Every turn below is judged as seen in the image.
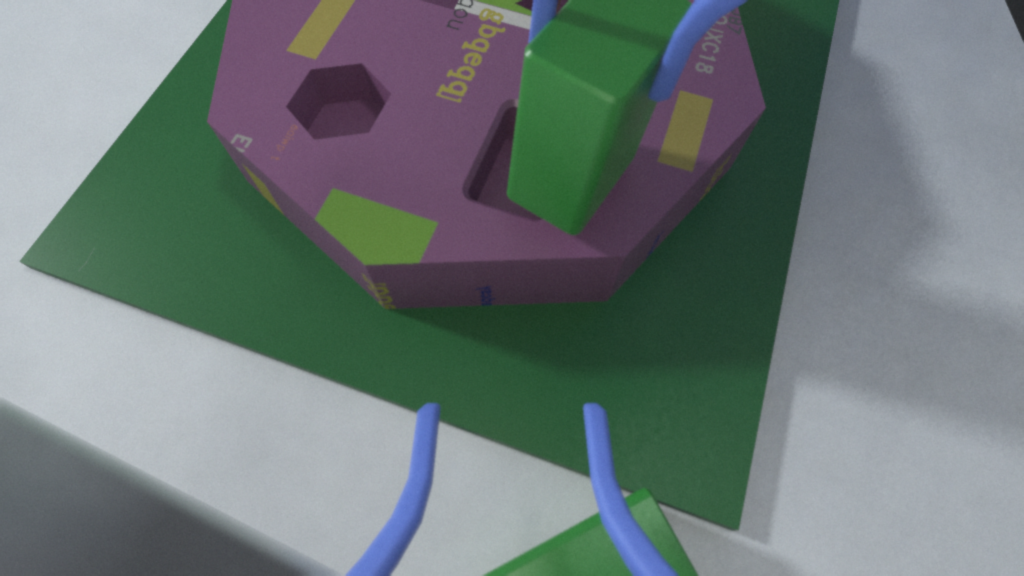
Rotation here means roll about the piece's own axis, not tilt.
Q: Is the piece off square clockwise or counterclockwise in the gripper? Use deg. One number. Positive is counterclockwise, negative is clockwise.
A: -9
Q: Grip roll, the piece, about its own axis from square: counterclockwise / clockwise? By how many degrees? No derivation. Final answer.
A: 9° clockwise
